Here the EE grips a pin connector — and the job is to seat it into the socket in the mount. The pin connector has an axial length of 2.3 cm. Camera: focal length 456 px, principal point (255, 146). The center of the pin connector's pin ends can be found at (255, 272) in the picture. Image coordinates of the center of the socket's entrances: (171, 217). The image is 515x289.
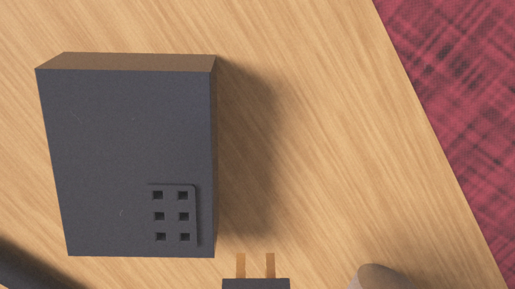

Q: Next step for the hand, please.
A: Swing the pin connector's tail end 3° to the left and 17° nearer to the camera, pivoting on its leading end. Shift the pin connector 28 mm to the left. Then push it straight in.

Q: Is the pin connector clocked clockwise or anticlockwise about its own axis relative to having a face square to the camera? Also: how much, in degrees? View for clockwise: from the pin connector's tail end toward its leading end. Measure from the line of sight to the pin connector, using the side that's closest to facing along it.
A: 1° clockwise
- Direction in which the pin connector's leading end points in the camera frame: [-0.01, -0.65, 0.76]
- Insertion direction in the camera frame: [0.00, -0.41, 0.91]
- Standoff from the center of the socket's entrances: 22 mm
